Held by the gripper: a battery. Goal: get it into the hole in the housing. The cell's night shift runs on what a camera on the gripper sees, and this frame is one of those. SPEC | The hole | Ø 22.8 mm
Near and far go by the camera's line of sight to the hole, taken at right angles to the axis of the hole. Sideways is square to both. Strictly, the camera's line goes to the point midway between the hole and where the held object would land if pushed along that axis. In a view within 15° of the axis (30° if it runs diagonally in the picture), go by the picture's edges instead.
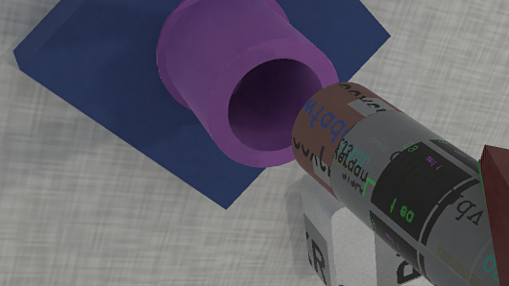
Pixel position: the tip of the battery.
(336, 129)

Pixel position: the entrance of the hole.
(277, 106)

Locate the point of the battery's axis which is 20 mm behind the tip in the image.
(389, 170)

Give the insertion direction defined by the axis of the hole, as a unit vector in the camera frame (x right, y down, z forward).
[-0.49, -0.48, 0.73]

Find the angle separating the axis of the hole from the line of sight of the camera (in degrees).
34

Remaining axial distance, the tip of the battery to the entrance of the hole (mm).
21.1 mm

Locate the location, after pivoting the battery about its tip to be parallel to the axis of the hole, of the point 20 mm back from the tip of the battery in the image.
(383, 176)

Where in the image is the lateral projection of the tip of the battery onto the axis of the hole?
(316, 149)

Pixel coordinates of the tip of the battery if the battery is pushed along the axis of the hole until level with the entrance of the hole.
(295, 88)

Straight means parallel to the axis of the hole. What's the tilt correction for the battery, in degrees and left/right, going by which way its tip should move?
5° right

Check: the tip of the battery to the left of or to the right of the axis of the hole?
right

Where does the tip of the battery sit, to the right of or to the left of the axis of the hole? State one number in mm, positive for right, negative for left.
5.7
